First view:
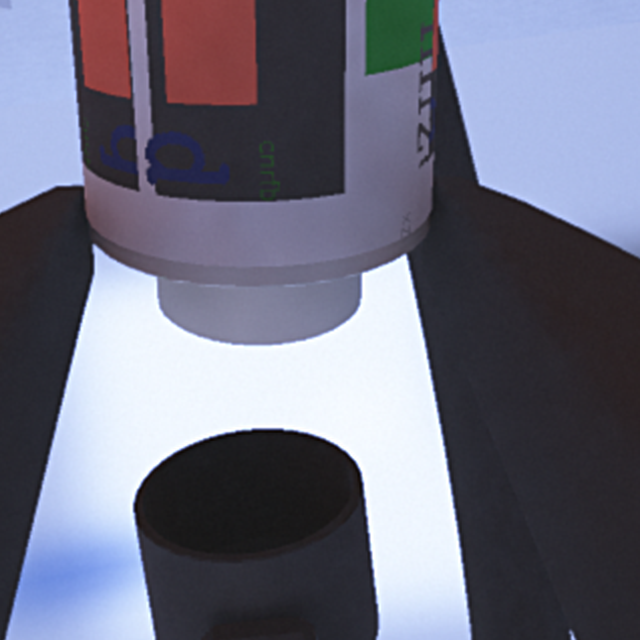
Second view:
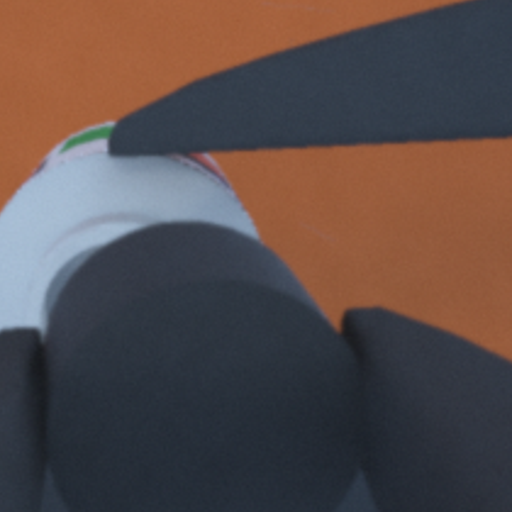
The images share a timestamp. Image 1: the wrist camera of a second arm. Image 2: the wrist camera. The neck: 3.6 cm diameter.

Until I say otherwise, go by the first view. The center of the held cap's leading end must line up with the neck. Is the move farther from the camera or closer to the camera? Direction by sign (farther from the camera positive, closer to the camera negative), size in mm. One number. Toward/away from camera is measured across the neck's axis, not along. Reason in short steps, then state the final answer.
The first view: leading end at (247, 486), neck at (259, 298)
The second view: leading end at (180, 352), neck at (121, 322)
Let g be the gap along the axis, d the offset away from the first view's camera, and s the offset to the right in the first view
s ≈ -3.0 mm
In the first view it looks 32.9 mm out along the axis: 0.9 g - 0.44 d = 32.9
In the second view it looks 9.0 mm across the axis (right is positive): -0.99 d + 0.15 s = 9.0
Solving: g = 31.9 mm, d = -9.5 mm
Answer: 9.5
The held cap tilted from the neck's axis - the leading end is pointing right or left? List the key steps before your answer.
Leading end at (247, 486)
20 mm back along its center line: (261, 584)
If it were straight, that would be at (249, 578)
The difference has a component of 11.3 px right
At about 5.46 px/mm, that's 11.3 / 5.46 = 2.1 mm
Its rear end leans asin(2.1 / 20) = 6° that way, so its leading end points left
Answer: left
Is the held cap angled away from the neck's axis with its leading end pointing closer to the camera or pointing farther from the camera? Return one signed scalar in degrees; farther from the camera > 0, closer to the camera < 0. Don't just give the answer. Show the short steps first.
Leading end at (247, 486)
20 mm back along its center line: (261, 584)
If it were straight, that would be at (249, 578)
The difference has a component of 7.5 px closer to the camera
At about 4.08 px/mm, that's 7.5 / 4.08 = 1.8 mm
Its rear end leans asin(1.8 / 20) = 5° that way, so its leading end points farther from the camera
Answer: 5
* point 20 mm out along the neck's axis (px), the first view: (261, 397)
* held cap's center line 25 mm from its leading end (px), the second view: (206, 425)
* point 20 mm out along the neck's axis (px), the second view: (119, 353)
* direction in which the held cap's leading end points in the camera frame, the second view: [-0.08, -0.33, 0.94]
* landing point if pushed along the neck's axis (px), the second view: (173, 301)
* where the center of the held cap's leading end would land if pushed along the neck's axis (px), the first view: (242, 323)
